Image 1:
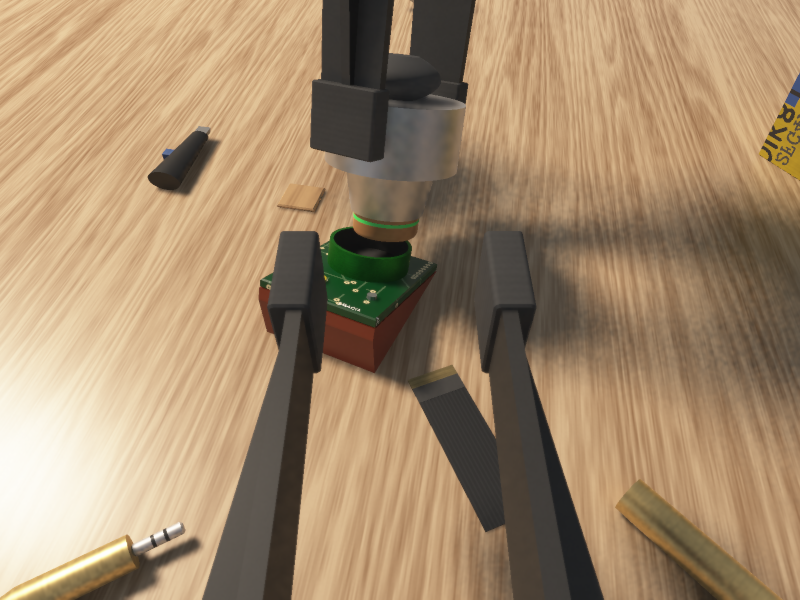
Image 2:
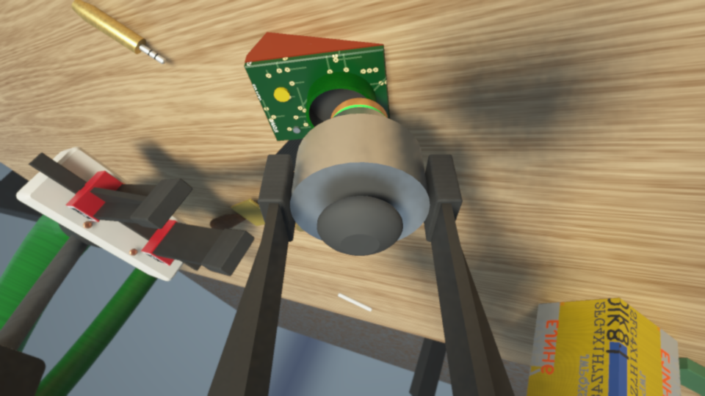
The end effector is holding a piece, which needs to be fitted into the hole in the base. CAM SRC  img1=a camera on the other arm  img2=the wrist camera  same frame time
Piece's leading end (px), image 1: [384, 231]
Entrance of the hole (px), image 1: [371, 241]
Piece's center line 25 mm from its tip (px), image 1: [390, 166]
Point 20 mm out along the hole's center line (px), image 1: [378, 190]
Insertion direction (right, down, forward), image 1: [-0.15, 0.88, 0.45]
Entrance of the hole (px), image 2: [341, 115]
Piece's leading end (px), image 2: [359, 120]
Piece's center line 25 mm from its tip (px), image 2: [359, 162]
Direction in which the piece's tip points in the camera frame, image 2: [0.00, -0.77, 0.64]
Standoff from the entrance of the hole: 2.7 mm
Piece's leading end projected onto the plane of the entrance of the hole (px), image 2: [359, 116]
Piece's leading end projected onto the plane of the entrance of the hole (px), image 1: [383, 237]

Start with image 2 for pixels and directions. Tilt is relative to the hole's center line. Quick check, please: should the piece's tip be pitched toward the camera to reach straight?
Yes

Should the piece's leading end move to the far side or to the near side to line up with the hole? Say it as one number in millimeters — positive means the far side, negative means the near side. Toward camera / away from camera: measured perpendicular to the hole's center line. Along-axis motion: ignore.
-0.5

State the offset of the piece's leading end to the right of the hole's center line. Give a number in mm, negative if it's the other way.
+7.7
